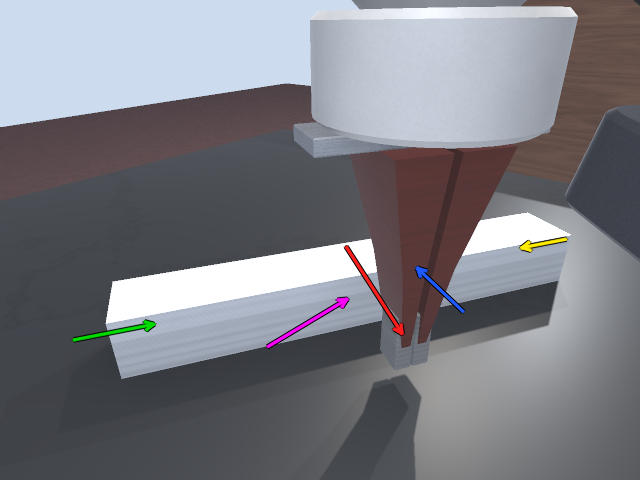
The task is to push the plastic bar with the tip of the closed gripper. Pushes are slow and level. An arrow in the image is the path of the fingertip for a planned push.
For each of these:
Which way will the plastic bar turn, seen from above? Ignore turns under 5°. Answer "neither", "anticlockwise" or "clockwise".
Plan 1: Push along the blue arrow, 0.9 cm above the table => anticlockwise
